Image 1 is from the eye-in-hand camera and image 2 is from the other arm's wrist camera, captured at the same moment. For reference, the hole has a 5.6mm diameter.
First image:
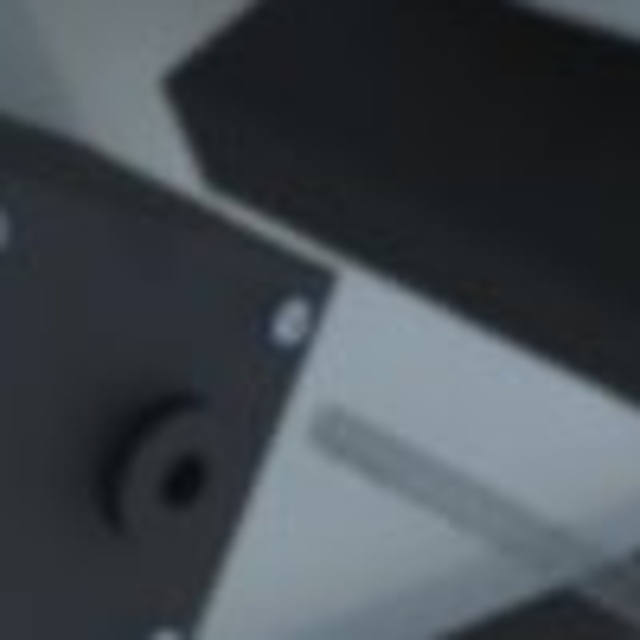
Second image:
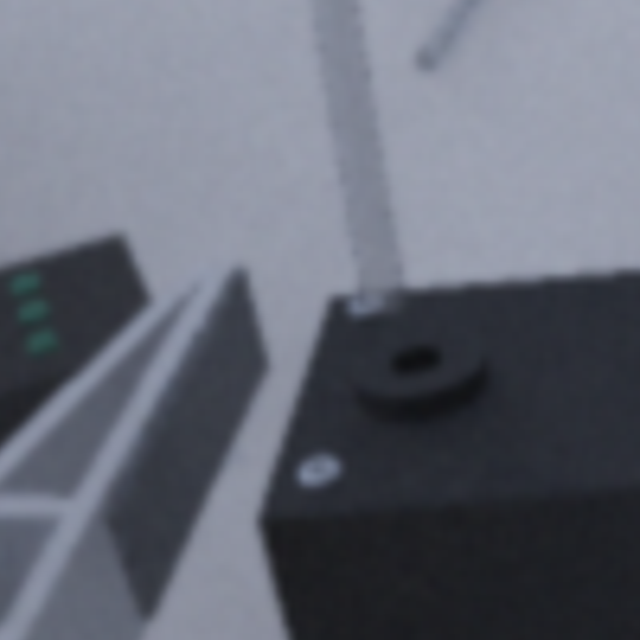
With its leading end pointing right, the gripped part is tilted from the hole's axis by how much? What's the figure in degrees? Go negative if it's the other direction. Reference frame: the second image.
0

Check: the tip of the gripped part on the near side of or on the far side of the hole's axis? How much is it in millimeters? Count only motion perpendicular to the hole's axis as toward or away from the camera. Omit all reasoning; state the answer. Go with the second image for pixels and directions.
10 mm to the near side

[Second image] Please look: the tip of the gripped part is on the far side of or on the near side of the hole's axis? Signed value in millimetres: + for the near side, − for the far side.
+10
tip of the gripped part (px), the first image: [325, 426]
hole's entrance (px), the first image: [184, 481]
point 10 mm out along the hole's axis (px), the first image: [268, 527]
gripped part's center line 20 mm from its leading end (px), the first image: [502, 522]
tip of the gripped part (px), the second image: [385, 304]
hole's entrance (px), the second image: [416, 360]
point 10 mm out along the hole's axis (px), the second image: [400, 270]
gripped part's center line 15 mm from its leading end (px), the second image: [359, 153]
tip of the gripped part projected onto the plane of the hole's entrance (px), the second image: [406, 414]
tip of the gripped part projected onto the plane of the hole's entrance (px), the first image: [224, 373]
